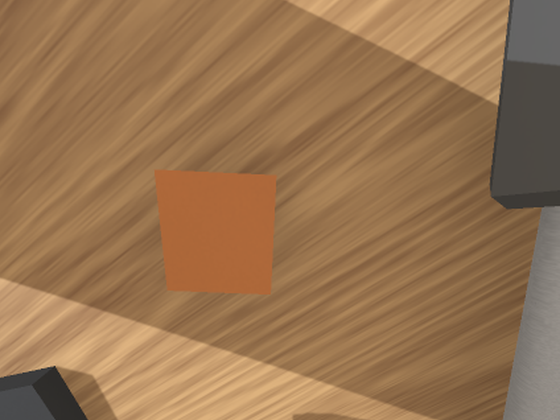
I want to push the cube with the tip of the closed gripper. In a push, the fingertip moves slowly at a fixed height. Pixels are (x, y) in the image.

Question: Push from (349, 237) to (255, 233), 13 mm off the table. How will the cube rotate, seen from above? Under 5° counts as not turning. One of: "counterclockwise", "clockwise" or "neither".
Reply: neither
